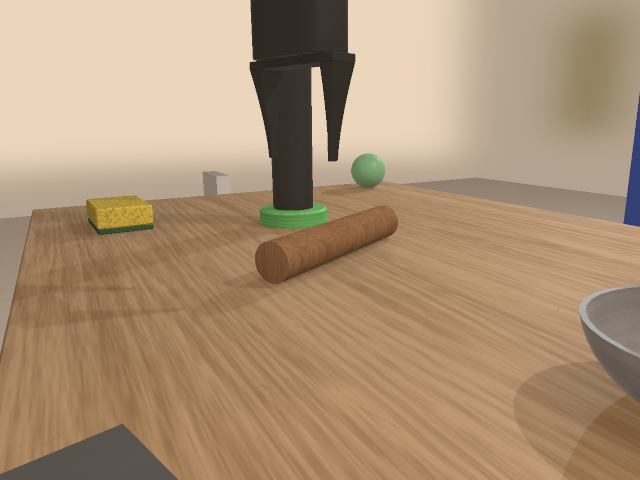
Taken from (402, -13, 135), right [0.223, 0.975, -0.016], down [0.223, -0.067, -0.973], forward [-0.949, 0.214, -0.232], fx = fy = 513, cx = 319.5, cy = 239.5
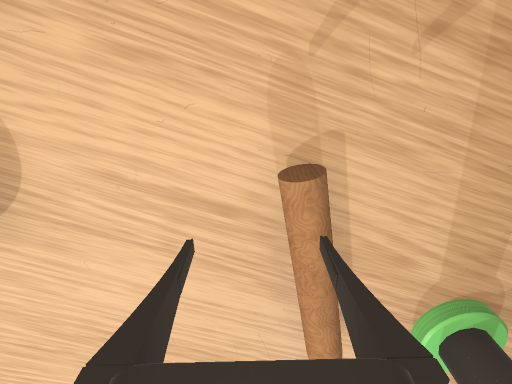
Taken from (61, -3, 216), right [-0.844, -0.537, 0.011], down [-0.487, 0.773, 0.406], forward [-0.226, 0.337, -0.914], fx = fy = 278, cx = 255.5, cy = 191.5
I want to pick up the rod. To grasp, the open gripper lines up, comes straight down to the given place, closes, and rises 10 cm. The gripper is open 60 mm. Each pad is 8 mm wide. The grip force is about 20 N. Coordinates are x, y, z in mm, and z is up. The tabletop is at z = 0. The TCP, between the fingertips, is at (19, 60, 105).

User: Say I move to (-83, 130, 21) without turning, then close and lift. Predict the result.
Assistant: It's held firmly, and lifts cleanly.

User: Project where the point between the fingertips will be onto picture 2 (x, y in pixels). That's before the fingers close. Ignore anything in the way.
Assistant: (307, 293)

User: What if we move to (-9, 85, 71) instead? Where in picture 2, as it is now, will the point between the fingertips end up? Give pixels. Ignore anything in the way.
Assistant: (271, 258)

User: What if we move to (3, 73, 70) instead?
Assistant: (266, 236)

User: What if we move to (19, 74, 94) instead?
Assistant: (242, 249)
